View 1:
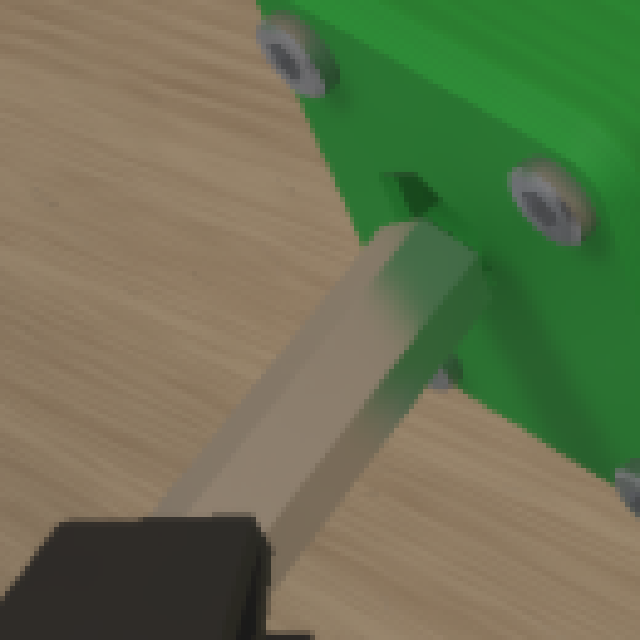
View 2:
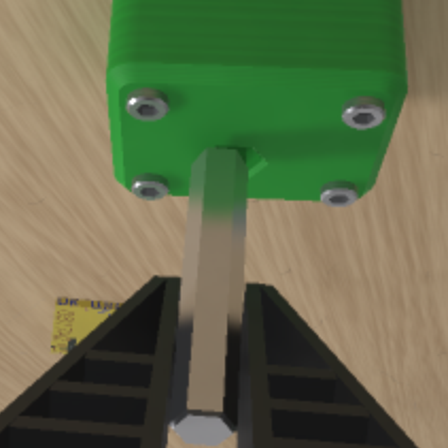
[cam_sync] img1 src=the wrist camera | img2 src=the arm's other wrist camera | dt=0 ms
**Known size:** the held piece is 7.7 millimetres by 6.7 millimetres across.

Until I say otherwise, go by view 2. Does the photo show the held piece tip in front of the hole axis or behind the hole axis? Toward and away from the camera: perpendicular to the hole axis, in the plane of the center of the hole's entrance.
in front
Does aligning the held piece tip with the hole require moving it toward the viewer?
no
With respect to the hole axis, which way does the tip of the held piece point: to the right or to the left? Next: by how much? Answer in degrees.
right, 2°
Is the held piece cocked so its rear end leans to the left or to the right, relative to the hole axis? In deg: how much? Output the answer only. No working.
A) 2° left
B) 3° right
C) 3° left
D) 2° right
A
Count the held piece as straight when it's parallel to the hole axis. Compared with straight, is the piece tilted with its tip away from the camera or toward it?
It's tilted with its tip away from the camera.
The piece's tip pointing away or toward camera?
away
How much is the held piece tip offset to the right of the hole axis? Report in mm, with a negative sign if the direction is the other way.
-2
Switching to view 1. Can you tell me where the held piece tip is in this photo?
[441, 258]
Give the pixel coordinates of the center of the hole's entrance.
[436, 229]
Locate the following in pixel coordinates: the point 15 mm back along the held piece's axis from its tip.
[305, 432]
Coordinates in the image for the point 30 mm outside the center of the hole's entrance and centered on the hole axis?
[56, 544]
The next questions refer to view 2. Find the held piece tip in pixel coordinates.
[220, 164]
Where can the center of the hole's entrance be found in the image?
[233, 162]
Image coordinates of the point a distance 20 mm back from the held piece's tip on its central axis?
[212, 276]
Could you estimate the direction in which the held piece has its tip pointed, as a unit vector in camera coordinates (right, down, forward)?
[0.08, -0.73, 0.68]
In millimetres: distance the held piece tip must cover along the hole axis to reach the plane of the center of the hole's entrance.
3 mm
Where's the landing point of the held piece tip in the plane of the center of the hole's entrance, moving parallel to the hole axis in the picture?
[220, 147]
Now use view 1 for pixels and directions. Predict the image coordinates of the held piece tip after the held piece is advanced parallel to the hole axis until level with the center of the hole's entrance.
[471, 232]
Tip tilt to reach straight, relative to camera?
12° toward the camera.
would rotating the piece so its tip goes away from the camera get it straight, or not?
no
